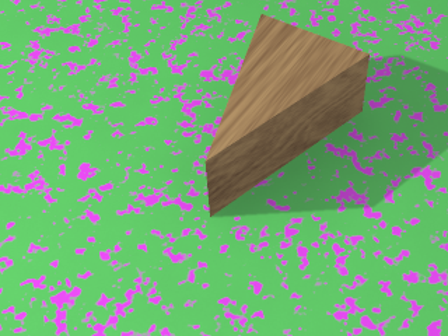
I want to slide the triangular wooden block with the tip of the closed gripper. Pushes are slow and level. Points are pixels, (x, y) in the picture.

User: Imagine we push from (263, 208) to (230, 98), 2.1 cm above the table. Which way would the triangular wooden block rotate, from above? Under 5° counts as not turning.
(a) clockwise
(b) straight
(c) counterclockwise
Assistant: a
